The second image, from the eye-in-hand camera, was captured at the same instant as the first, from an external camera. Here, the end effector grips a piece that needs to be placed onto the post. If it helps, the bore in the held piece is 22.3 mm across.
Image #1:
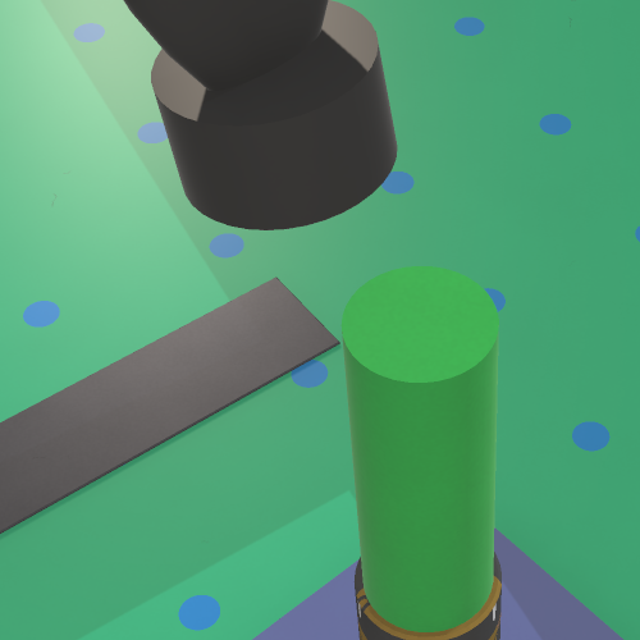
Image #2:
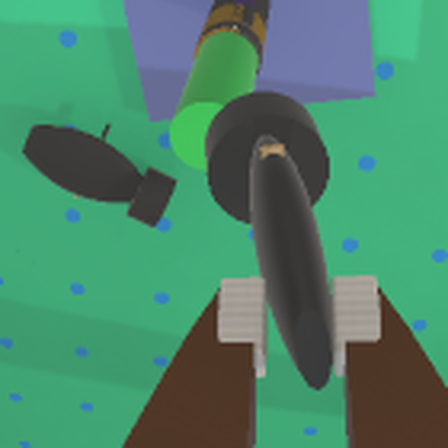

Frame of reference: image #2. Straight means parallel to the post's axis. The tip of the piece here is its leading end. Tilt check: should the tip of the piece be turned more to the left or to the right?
right

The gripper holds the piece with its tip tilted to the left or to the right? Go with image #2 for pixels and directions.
The tip is tilted to the left.

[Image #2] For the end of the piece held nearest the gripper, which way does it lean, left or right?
right

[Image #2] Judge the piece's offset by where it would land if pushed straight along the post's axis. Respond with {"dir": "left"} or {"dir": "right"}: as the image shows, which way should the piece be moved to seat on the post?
{"dir": "left"}

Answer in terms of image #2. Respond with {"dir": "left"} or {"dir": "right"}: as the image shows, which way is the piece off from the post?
{"dir": "right"}

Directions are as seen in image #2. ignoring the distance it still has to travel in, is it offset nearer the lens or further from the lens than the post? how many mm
nearer the lens, 11.7 mm

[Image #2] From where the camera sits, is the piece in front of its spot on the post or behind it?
in front

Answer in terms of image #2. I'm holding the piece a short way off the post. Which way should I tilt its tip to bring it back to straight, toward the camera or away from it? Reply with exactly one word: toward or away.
toward
